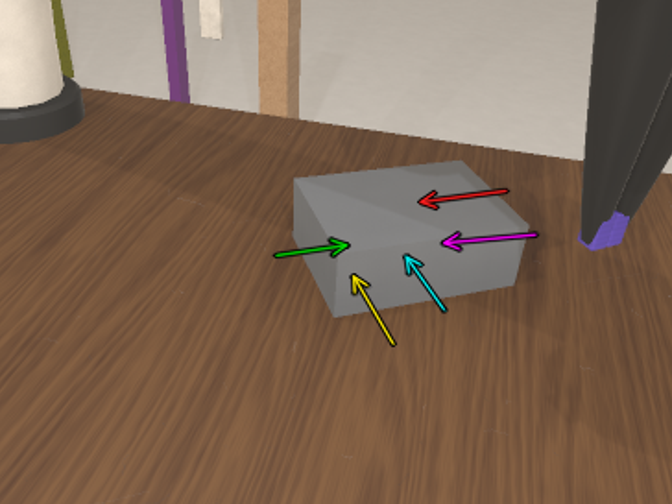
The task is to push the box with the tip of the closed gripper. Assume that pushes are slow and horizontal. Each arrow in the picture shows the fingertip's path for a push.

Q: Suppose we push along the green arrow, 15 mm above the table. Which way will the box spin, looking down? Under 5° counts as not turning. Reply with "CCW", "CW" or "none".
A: none
